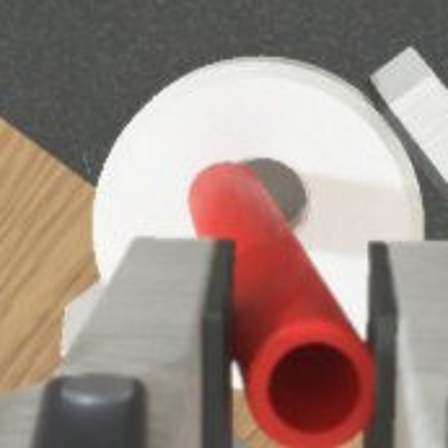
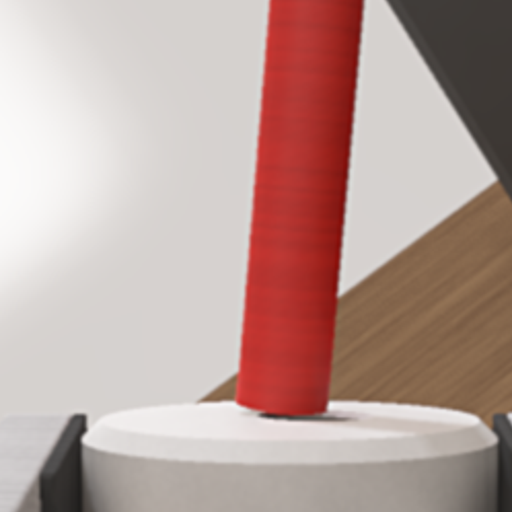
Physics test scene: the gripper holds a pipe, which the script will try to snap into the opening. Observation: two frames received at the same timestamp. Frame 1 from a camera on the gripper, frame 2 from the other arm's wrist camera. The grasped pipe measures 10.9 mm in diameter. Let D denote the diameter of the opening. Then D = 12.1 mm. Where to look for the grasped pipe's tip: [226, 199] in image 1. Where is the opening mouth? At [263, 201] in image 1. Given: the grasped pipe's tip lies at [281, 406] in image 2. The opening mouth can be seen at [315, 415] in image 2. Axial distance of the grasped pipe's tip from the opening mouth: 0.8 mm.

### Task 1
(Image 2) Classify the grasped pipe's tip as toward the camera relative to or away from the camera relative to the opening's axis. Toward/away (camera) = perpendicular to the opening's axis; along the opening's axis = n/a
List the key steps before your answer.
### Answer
Leading end at [281, 406], opening at [315, 415]
Gap along the axis ≈ 0.8 mm
Pushed straight in, it lands at [281, 412]
Its miss has a component of 2.8 px away from the camera
Scale that way ≈ 0.85 px/mm
Offset = 2.8 / 0.85 = 3.3 mm
Final answer: away

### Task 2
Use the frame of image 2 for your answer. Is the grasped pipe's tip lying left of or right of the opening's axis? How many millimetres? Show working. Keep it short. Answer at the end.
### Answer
Leading end at [281, 406], opening at [315, 415]
Gap along the axis ≈ 0.8 mm
Pushed straight in, it lands at [281, 412]
Its miss has a component of 33.8 px left
Scale that way ≈ 8.59 px/mm
Offset = 33.8 / 8.59 = 3.9 mm
Final answer: 3.9 mm left

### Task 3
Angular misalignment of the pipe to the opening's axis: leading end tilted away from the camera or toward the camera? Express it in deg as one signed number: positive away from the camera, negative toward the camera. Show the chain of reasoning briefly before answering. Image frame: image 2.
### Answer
If it were straight, the pipe would be seen about 85° from end-on
It's seen about 81° from end-on
Its tail end leans 85 - 81 = 4° toward the camera, so its leading end points away from the camera
Final answer: 4
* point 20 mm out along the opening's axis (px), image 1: [259, 222]
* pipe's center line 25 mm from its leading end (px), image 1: [239, 227]
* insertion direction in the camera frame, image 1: [-0.03, -0.09, 1.00]
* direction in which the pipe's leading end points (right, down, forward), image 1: [-0.14, -0.09, 0.99]
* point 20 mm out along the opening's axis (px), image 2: [315, 241]
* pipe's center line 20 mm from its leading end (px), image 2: [296, 236]
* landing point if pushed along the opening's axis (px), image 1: [226, 199]

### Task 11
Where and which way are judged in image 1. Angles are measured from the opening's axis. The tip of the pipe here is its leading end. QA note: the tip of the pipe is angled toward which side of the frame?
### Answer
Left

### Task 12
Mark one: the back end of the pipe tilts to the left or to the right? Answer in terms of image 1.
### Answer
right
